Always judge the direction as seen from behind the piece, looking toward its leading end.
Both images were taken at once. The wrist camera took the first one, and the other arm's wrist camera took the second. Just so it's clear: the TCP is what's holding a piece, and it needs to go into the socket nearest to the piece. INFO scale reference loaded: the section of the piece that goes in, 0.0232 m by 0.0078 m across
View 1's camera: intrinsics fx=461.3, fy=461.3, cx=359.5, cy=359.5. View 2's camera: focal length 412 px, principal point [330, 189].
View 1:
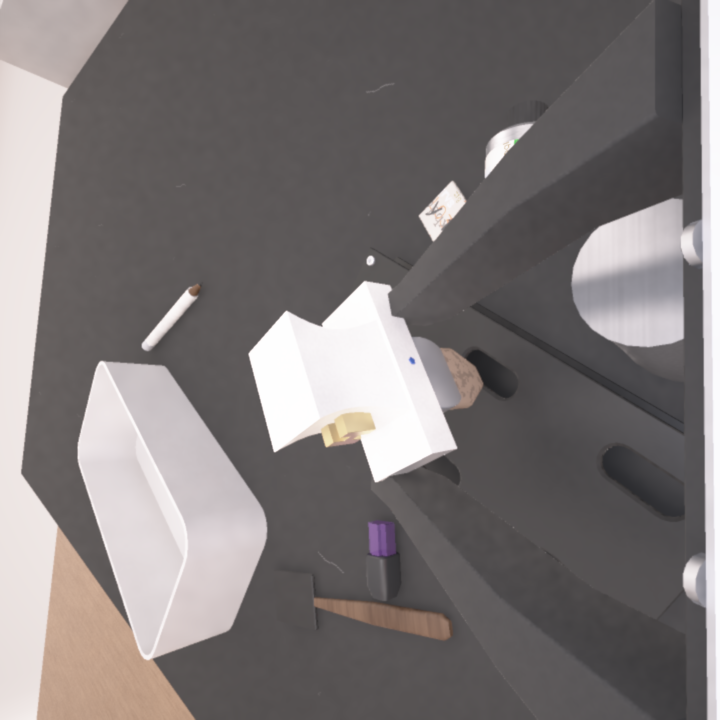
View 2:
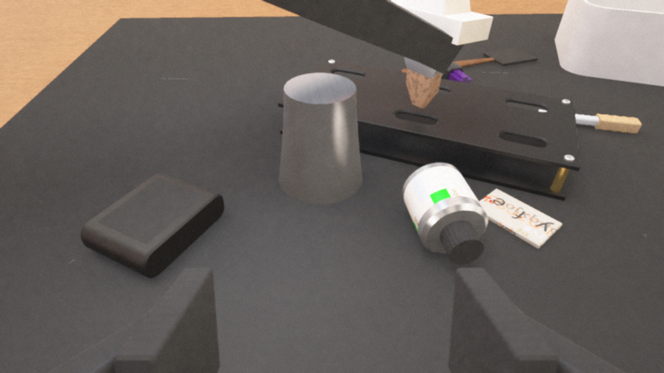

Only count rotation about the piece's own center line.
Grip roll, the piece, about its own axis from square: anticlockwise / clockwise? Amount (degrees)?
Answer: 27° anticlockwise
